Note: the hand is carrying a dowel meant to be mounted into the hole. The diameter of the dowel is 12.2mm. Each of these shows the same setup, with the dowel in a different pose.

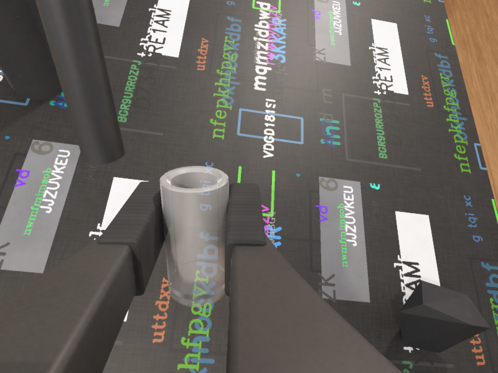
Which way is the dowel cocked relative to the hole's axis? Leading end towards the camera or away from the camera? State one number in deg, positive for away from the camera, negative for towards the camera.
9.4

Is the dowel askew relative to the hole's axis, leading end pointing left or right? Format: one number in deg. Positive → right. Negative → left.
3.9

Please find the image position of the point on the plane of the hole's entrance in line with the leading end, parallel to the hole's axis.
(104, 158)

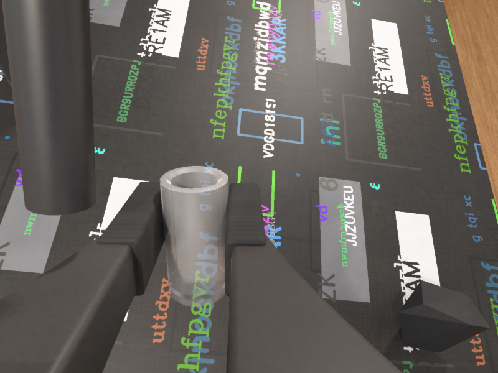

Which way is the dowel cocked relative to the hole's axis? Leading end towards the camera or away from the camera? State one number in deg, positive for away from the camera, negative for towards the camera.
-2.1

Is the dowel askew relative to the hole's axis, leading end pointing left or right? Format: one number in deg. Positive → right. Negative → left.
-6.2

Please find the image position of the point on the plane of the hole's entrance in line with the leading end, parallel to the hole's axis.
(67, 224)

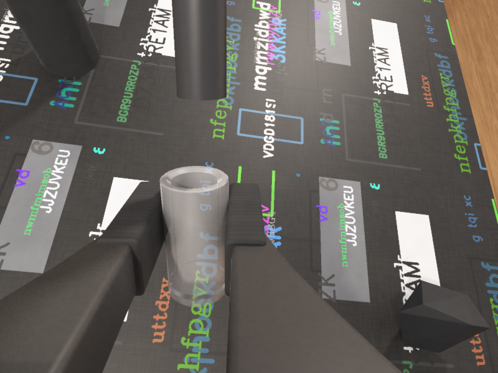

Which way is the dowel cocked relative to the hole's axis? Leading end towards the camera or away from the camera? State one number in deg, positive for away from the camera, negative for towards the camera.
0.0

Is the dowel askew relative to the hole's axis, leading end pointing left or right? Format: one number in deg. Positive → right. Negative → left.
0.0

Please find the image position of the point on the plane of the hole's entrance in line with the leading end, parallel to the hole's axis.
(204, 175)

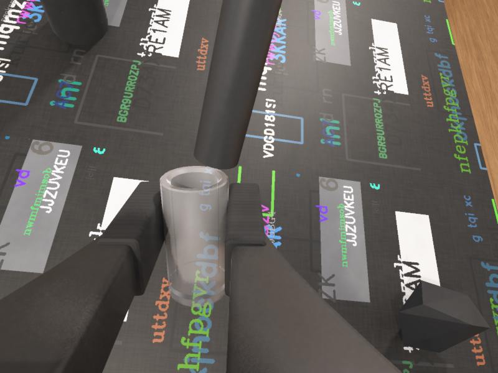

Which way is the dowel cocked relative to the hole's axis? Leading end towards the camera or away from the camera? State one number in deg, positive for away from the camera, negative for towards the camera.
9.9

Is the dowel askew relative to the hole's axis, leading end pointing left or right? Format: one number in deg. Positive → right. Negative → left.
-11.7

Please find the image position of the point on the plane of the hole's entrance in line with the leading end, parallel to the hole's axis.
(216, 175)

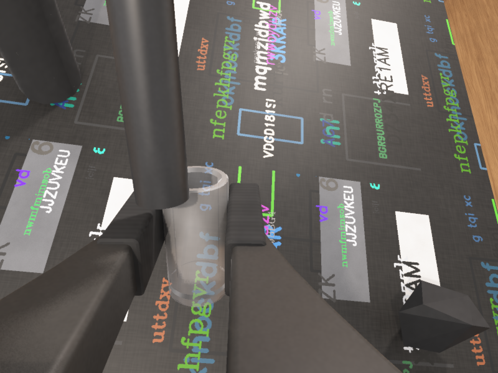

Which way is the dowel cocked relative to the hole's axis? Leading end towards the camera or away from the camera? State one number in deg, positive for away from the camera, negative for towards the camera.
-1.5

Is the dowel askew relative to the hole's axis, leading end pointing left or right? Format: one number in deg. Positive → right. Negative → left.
1.7

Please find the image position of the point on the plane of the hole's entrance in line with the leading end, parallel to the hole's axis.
(163, 200)

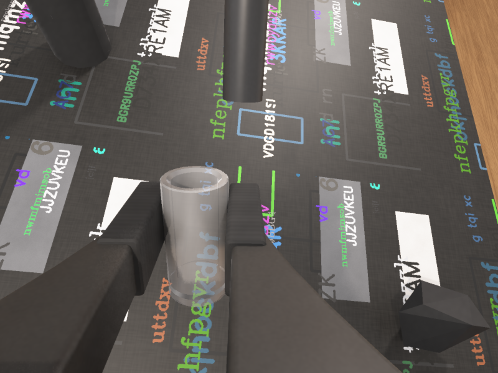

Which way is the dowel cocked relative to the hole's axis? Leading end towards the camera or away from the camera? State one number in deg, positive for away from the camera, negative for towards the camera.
-1.3

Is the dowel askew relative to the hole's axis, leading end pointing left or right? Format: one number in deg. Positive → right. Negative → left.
-1.6

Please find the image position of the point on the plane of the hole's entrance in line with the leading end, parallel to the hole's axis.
(241, 154)

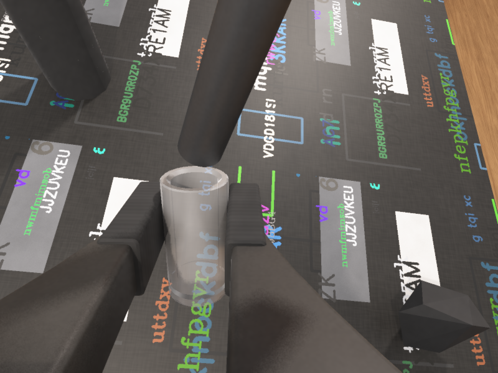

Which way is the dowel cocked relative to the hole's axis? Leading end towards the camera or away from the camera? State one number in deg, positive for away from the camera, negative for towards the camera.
30.7

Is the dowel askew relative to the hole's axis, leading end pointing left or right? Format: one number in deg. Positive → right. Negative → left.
-14.5

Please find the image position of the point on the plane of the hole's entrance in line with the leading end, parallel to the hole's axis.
(200, 174)

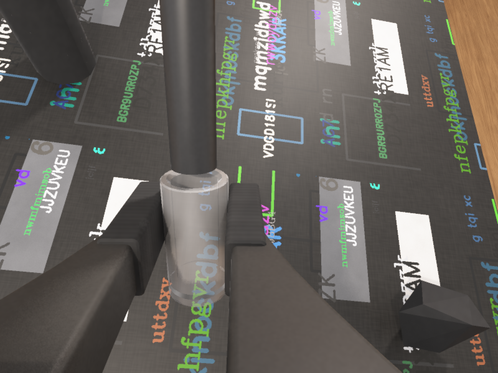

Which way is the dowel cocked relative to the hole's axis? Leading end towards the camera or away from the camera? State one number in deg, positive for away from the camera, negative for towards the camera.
0.0

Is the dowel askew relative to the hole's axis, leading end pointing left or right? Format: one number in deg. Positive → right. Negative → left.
0.0

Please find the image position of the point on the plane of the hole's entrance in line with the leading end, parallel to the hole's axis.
(194, 177)
